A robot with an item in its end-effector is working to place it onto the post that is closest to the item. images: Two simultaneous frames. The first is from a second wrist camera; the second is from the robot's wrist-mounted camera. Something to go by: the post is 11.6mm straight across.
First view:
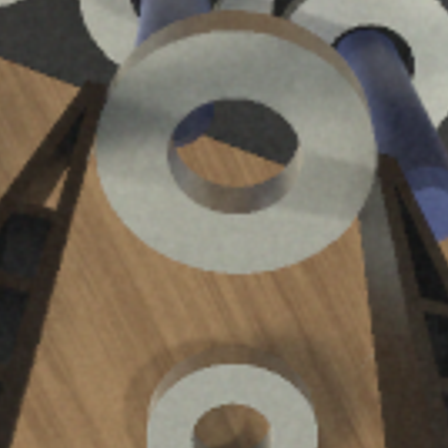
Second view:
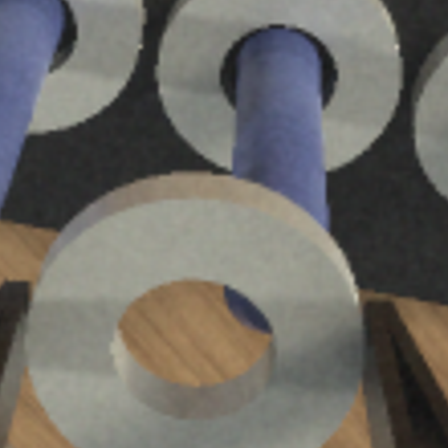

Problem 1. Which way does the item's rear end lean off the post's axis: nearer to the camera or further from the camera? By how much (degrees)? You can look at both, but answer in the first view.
further, 6 deg
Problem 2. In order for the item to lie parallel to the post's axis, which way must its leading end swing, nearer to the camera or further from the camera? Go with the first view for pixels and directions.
further
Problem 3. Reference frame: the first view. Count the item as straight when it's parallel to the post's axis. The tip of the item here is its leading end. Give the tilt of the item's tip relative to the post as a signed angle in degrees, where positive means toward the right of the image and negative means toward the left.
+4°
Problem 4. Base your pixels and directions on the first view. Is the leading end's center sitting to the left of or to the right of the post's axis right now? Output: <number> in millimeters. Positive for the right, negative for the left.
8.5
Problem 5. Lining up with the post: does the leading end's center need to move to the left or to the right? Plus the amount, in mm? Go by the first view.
left, 8.5 mm
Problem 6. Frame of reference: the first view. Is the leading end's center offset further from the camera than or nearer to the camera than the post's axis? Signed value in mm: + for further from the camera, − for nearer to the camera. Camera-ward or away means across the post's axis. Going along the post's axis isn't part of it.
1.4
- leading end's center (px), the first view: (235, 131)
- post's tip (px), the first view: (169, 114)
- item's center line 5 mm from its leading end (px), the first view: (234, 153)
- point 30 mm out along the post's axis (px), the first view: (162, 241)
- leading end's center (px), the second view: (195, 319)
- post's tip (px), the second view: (277, 305)
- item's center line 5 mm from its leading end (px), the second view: (194, 346)
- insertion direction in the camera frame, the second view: [0.08, -0.43, 0.90]
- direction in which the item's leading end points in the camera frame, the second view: [0.05, -0.32, 0.95]
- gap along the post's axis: 2.3 mm
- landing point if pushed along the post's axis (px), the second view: (196, 305)
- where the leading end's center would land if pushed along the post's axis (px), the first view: (235, 123)
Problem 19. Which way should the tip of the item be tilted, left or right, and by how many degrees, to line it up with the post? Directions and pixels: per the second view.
Right, 2 degrees
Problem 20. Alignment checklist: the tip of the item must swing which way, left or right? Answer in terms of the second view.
right
